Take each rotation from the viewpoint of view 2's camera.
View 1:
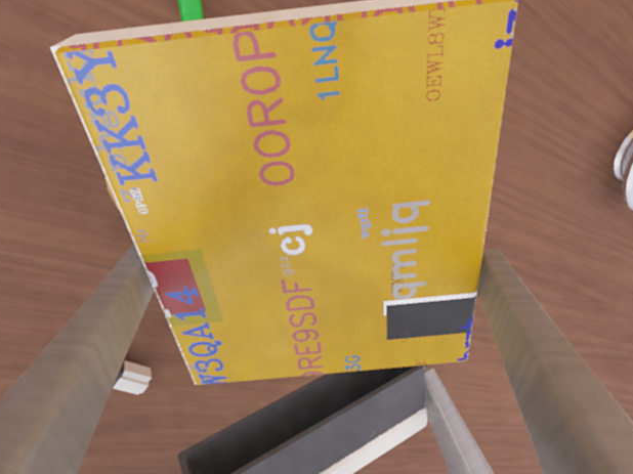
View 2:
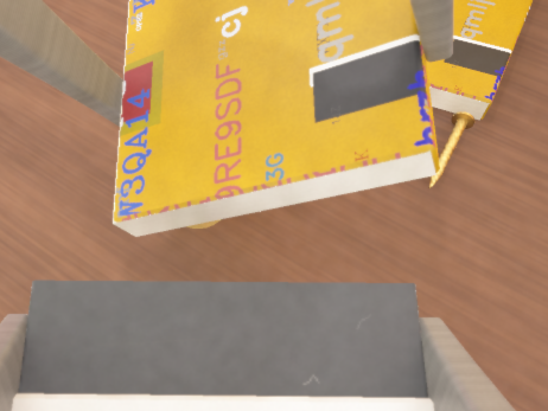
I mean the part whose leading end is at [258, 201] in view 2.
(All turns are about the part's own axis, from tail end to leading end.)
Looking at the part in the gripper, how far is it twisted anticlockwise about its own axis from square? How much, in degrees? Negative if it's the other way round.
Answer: -2
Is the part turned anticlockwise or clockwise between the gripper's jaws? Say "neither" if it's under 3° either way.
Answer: neither
